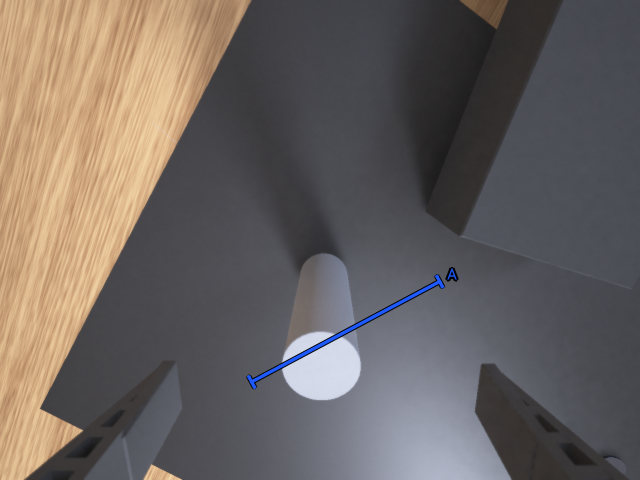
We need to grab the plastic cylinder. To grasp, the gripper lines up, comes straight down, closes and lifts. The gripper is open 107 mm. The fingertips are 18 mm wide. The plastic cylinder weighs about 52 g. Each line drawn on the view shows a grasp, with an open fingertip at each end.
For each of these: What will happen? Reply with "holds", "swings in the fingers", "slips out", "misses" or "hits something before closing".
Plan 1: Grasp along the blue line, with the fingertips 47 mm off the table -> holds
